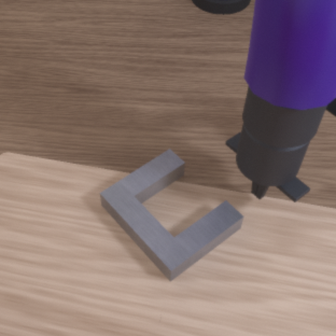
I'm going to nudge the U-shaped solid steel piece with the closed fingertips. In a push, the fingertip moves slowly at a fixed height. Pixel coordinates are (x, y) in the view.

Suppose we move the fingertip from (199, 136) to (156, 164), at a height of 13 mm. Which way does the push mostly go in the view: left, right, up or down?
left

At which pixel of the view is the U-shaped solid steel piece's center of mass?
(163, 215)

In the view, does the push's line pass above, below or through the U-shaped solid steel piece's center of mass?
Above it

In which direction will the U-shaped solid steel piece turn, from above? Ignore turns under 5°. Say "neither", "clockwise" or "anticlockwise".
anticlockwise
